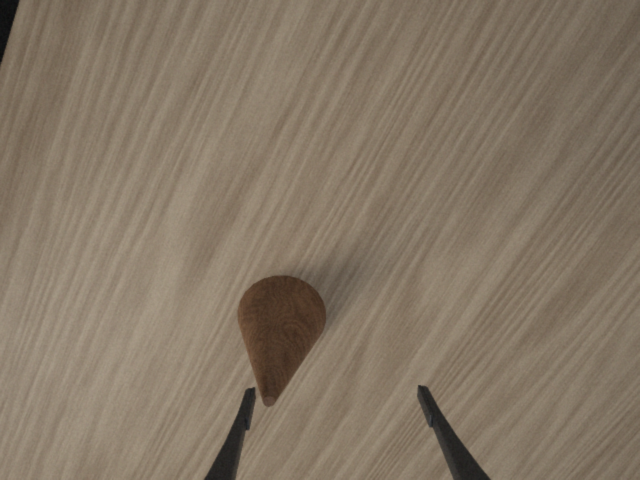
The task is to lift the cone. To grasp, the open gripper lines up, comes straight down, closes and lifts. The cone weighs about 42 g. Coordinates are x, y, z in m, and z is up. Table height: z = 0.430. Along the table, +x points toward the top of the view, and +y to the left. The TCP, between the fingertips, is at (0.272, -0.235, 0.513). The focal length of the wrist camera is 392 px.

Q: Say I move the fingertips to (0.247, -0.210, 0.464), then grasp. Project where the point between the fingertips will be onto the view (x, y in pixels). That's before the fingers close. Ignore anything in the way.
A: (286, 373)

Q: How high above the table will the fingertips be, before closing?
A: 0.034 m

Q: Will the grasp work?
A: No.
